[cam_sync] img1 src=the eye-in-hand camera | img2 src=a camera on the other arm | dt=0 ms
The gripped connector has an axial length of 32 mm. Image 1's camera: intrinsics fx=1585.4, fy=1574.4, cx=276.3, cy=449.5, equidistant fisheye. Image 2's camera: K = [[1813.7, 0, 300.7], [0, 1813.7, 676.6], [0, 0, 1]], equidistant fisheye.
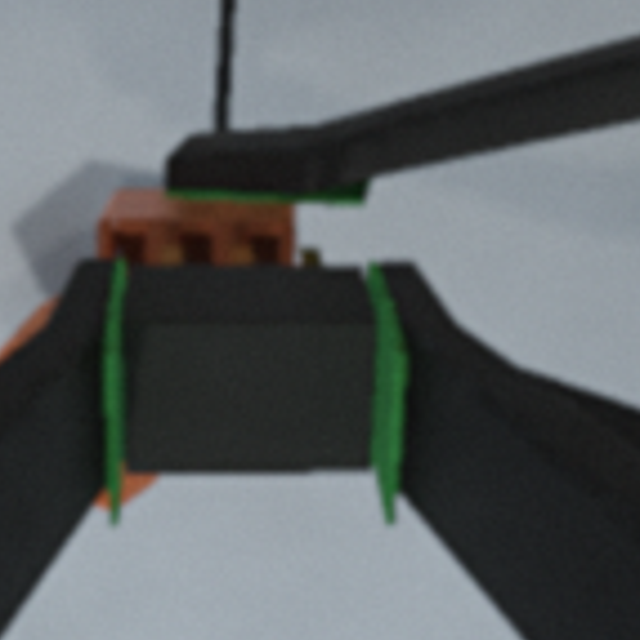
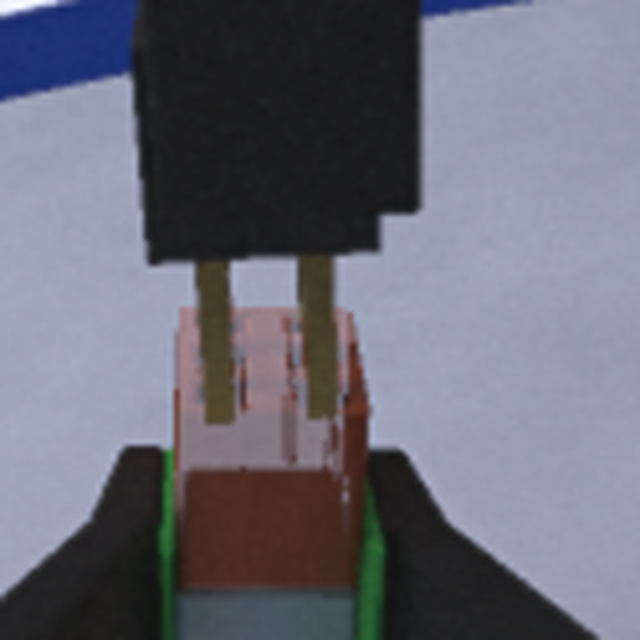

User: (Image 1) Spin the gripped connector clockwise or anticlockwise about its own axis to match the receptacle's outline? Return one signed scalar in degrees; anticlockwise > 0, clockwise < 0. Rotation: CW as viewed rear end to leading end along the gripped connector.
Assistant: 0
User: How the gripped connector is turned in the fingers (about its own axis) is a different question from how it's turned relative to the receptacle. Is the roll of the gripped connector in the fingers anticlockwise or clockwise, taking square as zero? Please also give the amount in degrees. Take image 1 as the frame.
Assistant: 0°
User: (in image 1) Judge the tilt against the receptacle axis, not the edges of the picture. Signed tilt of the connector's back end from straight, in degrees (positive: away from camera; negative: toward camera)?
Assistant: +3°
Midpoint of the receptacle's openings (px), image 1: (195, 283)
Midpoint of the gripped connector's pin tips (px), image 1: (240, 288)
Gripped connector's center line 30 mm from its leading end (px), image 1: (248, 392)
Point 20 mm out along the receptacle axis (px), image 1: (182, 334)
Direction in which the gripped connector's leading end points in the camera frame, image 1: [-0.05, -0.44, 0.90]
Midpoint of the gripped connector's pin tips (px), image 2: (268, 367)
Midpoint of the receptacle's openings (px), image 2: (268, 356)
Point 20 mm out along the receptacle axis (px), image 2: (276, 129)
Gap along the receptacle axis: 1.2 mm
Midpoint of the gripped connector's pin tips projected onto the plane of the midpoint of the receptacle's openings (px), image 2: (268, 380)
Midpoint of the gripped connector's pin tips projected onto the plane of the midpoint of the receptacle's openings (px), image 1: (240, 285)
